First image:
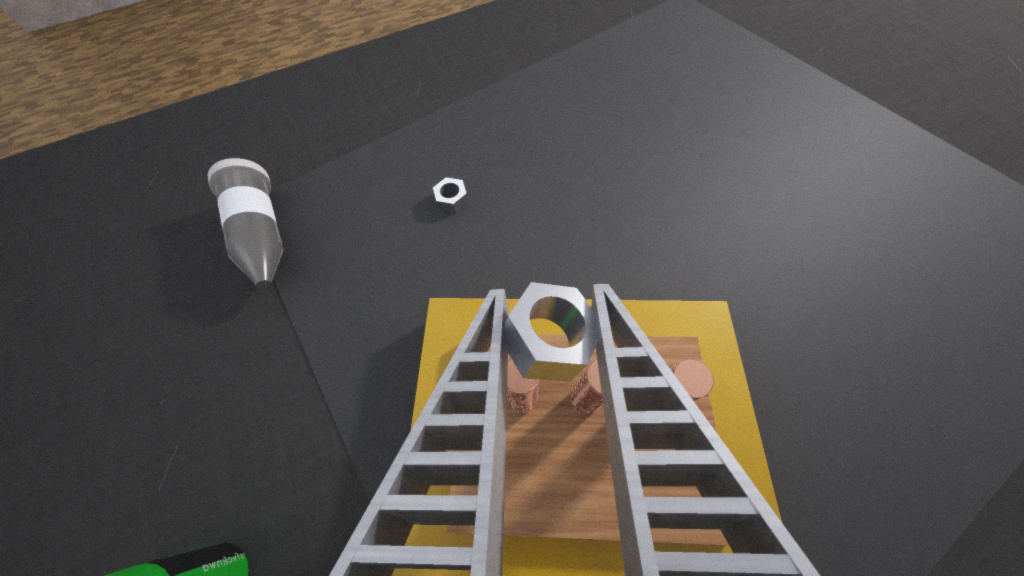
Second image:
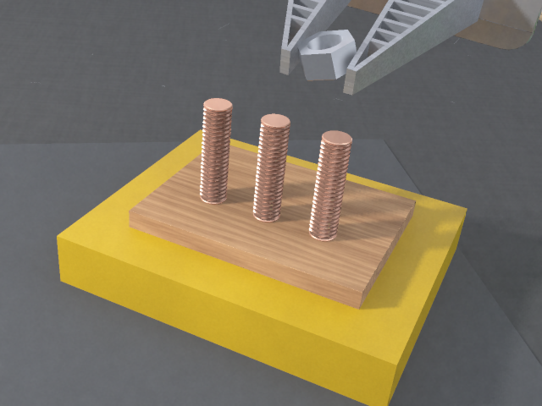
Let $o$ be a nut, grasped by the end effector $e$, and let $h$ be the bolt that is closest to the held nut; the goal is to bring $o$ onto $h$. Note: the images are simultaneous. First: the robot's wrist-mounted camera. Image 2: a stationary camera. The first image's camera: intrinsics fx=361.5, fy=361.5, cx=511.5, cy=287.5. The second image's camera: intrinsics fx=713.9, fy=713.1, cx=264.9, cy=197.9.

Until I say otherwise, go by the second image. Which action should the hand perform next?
Tilt the nut's tail end 18 deg right and 5 deg to the far side, pivoting on its bottom. Move the nut 6 mm right. Then push it straight on.
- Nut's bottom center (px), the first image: (543, 341)
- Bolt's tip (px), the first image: (520, 373)
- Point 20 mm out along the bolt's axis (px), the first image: (519, 356)
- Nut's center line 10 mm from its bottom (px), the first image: (557, 321)
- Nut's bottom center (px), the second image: (330, 68)
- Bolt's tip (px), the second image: (337, 137)
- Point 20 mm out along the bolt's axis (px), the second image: (344, 88)
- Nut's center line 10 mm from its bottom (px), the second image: (324, 42)
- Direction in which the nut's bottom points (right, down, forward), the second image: [0.24, 0.81, 0.54]
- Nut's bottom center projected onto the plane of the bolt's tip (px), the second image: (321, 134)
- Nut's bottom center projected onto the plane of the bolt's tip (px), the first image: (540, 368)
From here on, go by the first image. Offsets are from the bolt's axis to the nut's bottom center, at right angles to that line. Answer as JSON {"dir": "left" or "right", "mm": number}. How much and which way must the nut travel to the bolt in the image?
{"dir": "left", "mm": 6}
